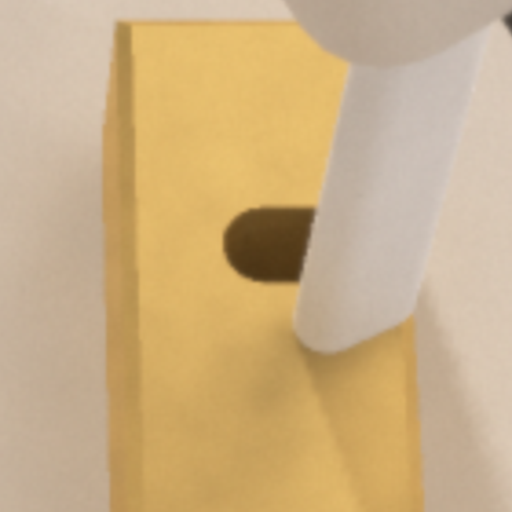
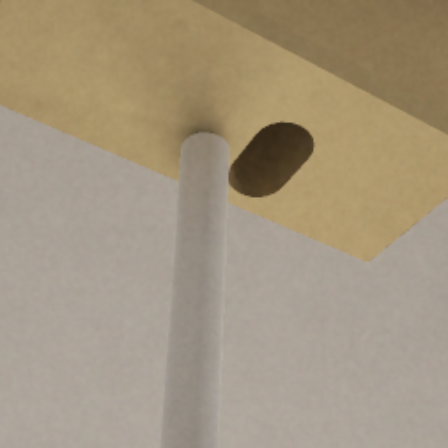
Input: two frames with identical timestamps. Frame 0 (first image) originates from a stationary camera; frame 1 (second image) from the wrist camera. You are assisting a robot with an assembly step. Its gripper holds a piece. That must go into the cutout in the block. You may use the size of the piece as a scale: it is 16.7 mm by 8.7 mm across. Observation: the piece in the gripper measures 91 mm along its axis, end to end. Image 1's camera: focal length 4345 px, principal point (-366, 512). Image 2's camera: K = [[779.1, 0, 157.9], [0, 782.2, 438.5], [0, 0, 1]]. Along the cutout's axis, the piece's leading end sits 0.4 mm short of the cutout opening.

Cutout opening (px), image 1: (296, 245)
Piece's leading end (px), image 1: (354, 310)
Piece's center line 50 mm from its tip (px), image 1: (404, 106)
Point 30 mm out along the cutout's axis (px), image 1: (321, 131)
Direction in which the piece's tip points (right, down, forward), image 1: [0.03, 0.43, 0.90]
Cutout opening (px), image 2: (269, 161)
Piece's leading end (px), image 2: (204, 167)
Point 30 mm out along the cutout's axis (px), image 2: (264, 300)
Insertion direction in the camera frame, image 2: [0.09, -0.90, 0.42]
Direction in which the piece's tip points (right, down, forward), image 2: [0.07, -0.91, 0.41]
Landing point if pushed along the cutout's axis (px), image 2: (204, 165)
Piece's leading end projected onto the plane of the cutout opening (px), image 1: (353, 311)
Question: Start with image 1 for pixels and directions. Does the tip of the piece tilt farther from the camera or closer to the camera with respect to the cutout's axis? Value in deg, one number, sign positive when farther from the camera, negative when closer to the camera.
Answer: -1.8
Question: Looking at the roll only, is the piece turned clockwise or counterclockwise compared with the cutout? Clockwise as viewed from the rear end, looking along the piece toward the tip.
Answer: Counterclockwise
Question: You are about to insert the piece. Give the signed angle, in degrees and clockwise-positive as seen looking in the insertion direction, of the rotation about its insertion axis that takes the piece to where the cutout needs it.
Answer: +27.7°
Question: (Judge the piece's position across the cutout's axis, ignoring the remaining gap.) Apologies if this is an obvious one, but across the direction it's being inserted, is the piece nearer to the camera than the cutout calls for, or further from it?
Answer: nearer
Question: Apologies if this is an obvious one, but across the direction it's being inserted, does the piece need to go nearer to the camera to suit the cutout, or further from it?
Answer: further
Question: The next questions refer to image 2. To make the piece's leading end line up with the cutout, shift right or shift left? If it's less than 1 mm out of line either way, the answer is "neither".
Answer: Right
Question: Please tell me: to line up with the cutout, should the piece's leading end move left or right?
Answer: Right
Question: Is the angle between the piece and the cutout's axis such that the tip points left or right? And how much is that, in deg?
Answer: Left, 1.3°
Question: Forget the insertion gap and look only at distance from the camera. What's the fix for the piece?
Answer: Move it toward the camera.
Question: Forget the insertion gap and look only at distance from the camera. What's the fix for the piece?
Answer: Move it toward the camera.
